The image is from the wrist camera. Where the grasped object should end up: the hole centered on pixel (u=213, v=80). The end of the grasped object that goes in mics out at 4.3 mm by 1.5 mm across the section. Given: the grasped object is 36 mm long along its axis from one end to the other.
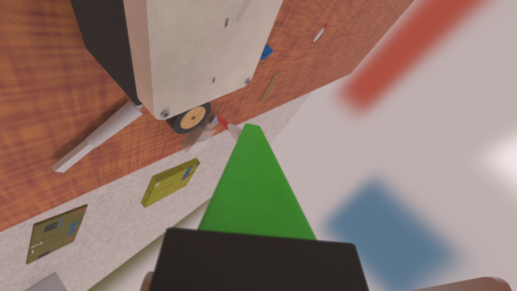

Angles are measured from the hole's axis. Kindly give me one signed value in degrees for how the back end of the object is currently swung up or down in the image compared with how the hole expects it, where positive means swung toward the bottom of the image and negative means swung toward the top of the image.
-4°
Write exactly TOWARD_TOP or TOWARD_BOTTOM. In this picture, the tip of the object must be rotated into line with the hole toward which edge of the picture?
TOWARD_TOP
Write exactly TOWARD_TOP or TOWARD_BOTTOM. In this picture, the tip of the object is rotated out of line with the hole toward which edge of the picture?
TOWARD_BOTTOM
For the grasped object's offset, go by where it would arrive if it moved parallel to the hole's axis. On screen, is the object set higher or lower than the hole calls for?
lower
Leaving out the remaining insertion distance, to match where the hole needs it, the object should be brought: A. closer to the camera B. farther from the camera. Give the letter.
B
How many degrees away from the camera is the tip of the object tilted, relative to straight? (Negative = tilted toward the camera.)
25°
